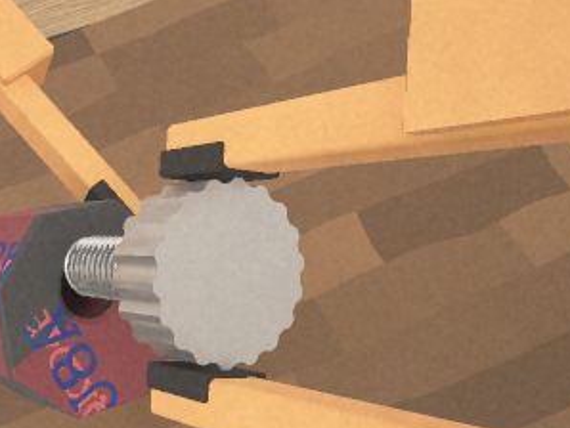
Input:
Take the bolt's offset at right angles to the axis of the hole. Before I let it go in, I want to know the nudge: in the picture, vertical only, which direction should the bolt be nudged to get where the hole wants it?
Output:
Down

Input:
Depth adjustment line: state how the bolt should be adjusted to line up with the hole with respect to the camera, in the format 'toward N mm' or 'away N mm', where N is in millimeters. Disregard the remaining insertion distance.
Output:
away 1.5 mm
